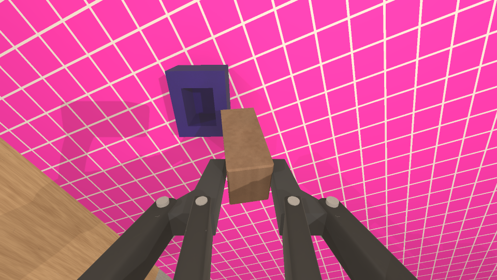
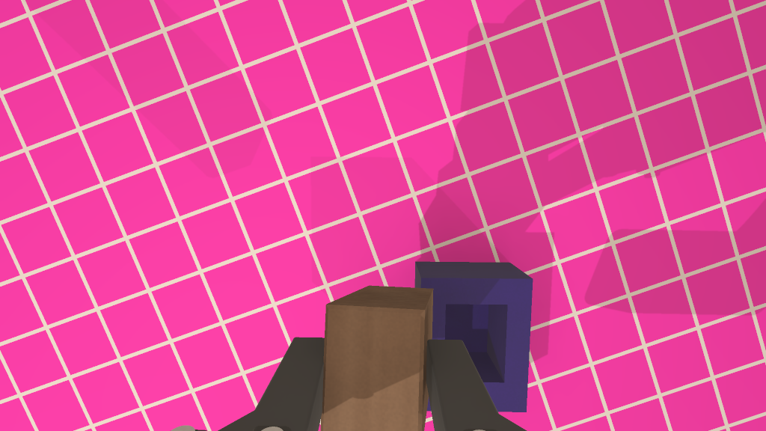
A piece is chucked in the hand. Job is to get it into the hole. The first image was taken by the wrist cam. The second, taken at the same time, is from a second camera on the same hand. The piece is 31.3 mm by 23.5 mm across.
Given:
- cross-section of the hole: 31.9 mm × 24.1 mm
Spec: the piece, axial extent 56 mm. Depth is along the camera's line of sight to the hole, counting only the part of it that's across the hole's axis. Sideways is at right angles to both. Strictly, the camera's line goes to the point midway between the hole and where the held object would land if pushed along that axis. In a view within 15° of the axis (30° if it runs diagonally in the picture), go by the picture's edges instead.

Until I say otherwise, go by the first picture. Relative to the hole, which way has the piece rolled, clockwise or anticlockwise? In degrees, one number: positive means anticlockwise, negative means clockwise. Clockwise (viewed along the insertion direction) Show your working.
Across its tip, its midline runs from (223,126) to (251,124)
Matched to the hole, that would run from (223,127) to (251,124)
So it's rolled about 1° clockwise
Answer: -1
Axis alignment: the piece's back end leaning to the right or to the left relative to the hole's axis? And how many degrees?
12° right
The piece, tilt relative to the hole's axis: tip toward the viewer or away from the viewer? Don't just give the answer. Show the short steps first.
Tip at (237,125)
50 mm back along its center line: (248,178)
If it were straight, that would be at (233,167)
The difference has a component of 8.3 px away from the viewer
At about 1.47 px/mm, that's 8.3 / 1.47 = 5.6 mm
Its back end leans asin(5.6 / 50) = 6° that way, so its tip points toward the viewer
Answer: Toward
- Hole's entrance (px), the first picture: (199,108)
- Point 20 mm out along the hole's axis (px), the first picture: (193,118)
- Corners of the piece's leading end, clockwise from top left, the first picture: (221,110), (252,108), (250,139), (224,141)
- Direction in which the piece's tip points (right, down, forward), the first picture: [-0.16, -0.64, 0.75]
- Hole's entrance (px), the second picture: (475,343)
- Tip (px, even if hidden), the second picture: (399,330)
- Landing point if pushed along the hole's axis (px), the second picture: (398,318)
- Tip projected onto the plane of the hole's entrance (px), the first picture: (238,119)
